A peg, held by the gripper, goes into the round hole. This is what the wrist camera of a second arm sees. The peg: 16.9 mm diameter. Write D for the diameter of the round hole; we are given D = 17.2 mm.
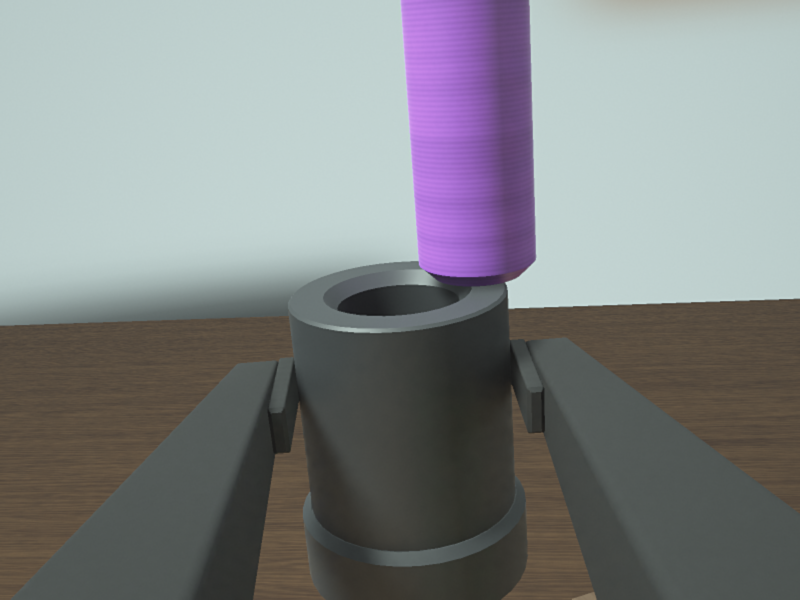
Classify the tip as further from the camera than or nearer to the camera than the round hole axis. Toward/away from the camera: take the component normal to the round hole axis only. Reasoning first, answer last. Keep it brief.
Tip at (477,272), round hole at (397,291)
Gap along the axis ≈ 0.2 mm
Pushed straight in, it lands at (477,273)
Its miss has a component of 11.9 px further from the camera
Scale that way ≈ 2.08 px/mm
Offset = 11.9 / 2.08 = 5.7 mm
Final answer: further
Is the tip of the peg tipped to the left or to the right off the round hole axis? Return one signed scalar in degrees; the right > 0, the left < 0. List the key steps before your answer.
Tip at (477,272)
30 mm back along its center line: (467,59)
If it were straight, that would be at (467,59)
The difference has a component of 0.0 px to the right
At about 7.45 px/mm, that's 0.0 / 7.45 = 0.0 mm
Its back end leans asin(0.0 / 30) = 0° that way
Final answer: 0
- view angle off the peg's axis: 73 deg
